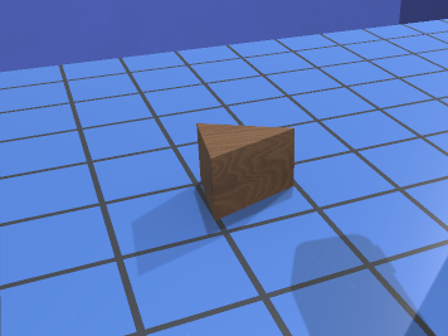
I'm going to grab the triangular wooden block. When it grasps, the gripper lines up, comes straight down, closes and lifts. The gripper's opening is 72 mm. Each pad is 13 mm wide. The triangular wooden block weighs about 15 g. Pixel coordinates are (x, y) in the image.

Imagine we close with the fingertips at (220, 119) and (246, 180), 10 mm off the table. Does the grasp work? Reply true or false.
false
